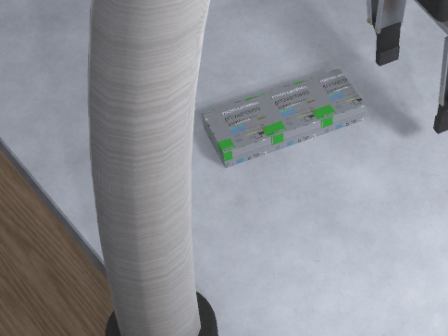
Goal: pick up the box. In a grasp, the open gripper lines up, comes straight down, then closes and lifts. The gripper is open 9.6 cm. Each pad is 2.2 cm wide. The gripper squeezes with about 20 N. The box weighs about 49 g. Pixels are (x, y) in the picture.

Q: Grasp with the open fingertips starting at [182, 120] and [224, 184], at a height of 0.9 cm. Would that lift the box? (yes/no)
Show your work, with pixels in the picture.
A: Way in: clear.
Between the pads: nothing. They close 0.2 cm to the side of it.
Answer: no
